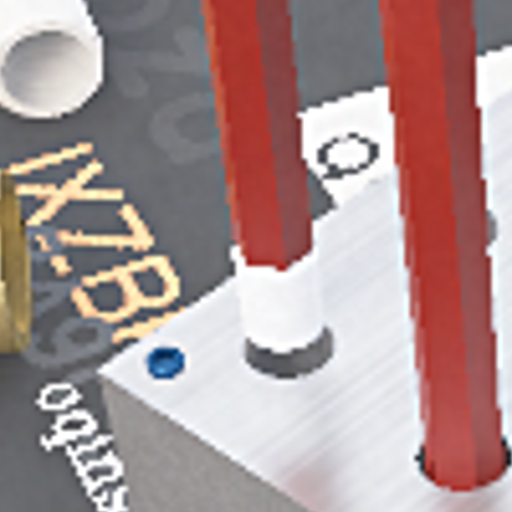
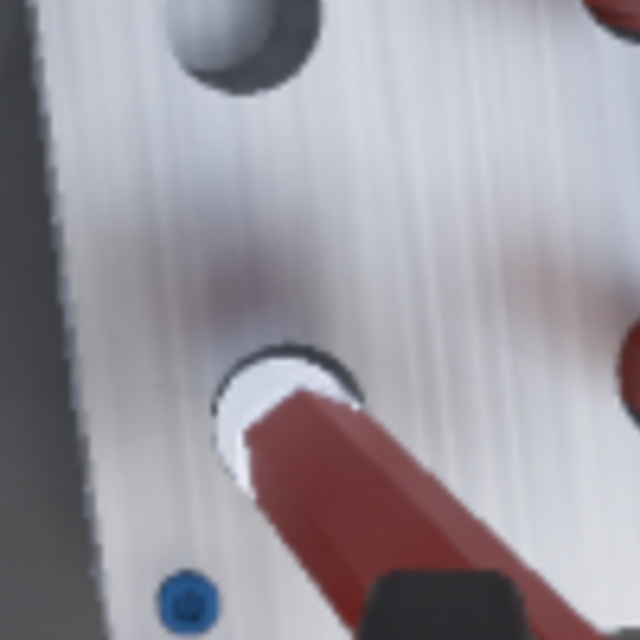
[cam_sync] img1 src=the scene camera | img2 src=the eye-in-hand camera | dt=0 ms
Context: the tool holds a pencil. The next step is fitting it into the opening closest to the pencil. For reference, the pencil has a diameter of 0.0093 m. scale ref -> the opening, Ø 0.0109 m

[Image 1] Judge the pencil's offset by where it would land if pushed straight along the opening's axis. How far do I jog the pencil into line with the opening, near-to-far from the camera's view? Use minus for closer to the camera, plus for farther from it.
-0.8 mm
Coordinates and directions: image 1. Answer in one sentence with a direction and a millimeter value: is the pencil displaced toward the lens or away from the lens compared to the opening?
It is displaced 0.8 mm away from the lens.
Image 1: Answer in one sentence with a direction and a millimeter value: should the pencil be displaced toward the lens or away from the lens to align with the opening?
It should be displaced 0.8 mm toward the lens.
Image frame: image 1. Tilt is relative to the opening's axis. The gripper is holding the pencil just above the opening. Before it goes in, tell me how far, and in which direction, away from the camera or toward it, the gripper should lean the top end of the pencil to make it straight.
2 degrees, away from the camera
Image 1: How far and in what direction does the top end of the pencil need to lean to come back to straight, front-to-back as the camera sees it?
2° away from the camera
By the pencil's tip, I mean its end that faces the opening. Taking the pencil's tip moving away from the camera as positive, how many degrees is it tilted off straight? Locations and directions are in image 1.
2°
